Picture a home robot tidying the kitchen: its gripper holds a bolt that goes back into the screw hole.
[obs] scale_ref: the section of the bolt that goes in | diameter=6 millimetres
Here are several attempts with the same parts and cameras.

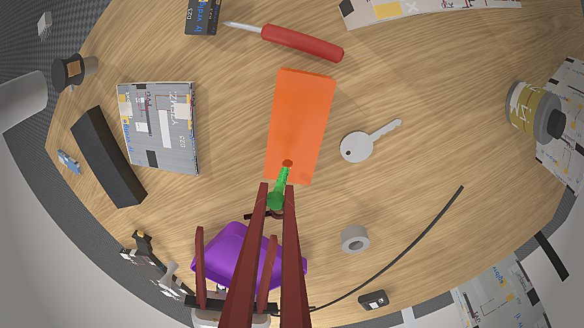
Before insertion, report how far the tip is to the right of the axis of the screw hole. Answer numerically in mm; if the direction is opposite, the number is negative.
-1.3
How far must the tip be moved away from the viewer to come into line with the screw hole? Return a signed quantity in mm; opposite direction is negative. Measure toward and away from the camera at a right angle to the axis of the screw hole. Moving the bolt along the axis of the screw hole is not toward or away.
0.6
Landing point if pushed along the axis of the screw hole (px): [286, 163]
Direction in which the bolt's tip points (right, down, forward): [0.14, -0.50, 0.85]

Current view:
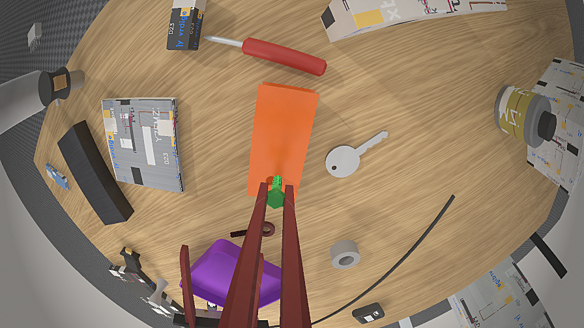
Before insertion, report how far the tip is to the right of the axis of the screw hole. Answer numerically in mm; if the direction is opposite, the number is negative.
4.0
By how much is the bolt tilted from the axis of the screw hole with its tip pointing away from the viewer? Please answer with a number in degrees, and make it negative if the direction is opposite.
11.6
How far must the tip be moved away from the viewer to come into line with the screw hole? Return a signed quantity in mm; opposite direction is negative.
2.7
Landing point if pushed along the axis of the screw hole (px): [277, 178]
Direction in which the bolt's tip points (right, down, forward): [-0.03, -0.27, 0.96]

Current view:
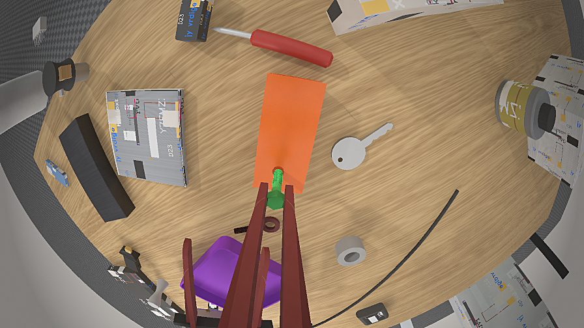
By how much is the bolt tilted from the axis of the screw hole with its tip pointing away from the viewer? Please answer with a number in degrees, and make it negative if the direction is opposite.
-0.3
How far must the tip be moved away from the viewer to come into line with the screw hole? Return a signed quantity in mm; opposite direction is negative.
0.1
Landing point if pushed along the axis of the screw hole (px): [278, 171]
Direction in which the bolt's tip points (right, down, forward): [-0.01, -0.43, 0.90]
